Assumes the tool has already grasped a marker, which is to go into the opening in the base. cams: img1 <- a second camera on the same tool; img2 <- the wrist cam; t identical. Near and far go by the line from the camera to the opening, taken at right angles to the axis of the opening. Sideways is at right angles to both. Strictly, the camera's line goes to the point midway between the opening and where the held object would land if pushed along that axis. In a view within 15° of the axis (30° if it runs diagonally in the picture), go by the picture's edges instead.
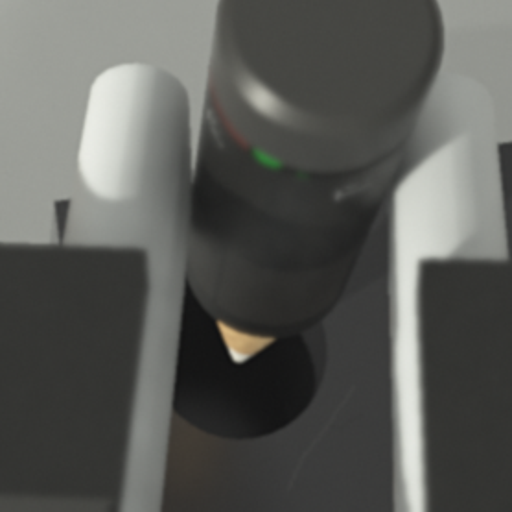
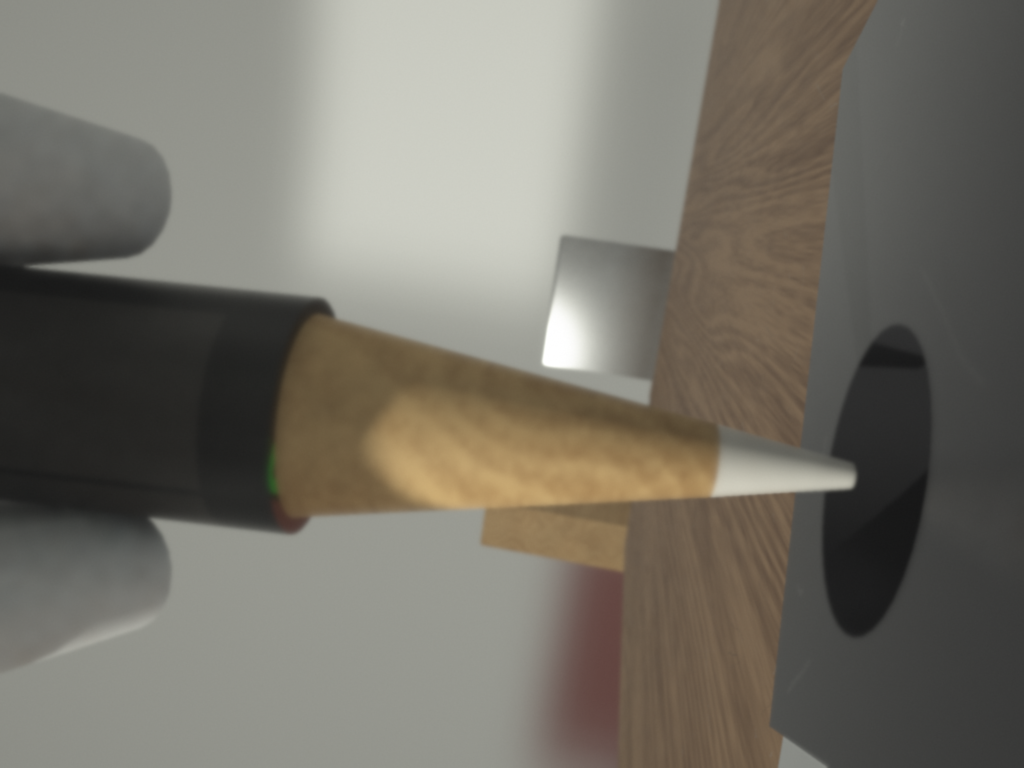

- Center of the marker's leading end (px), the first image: (239, 354)
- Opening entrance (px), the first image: (238, 344)
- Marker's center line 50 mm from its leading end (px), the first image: (280, 208)
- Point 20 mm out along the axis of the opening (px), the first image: (262, 284)
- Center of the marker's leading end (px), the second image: (850, 475)
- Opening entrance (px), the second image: (868, 478)
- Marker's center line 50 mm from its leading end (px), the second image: (134, 395)
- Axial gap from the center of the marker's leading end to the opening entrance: 1.6 mm
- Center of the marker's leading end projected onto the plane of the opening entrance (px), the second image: (875, 479)
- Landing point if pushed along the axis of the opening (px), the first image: (237, 358)
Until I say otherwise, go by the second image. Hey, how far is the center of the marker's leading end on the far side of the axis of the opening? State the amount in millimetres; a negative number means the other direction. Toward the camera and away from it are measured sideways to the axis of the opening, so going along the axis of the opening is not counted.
-1.6
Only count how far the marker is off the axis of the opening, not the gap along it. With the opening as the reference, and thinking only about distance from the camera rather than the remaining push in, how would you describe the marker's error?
Closer to the camera than the target
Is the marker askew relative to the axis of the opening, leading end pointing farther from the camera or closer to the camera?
Farther
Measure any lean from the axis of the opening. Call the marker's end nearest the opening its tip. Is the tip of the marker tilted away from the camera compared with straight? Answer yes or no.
yes
